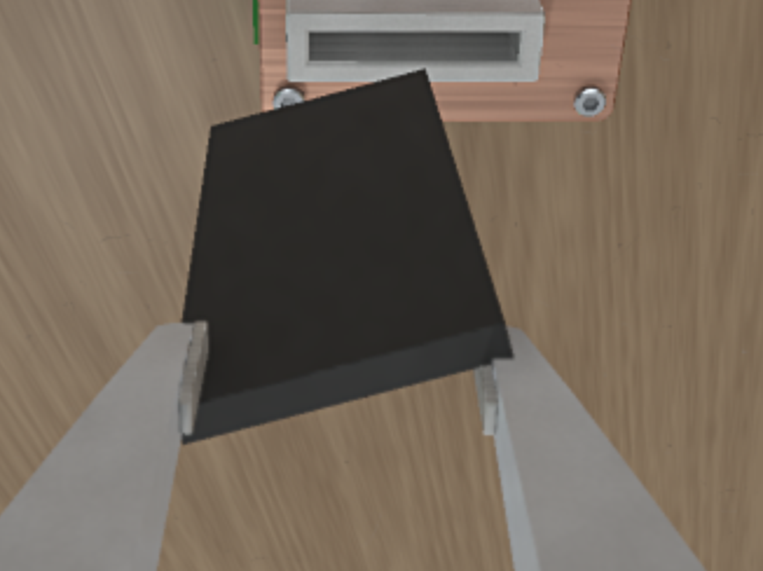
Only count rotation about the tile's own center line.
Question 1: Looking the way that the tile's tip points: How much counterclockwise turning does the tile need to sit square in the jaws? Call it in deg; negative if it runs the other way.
-16
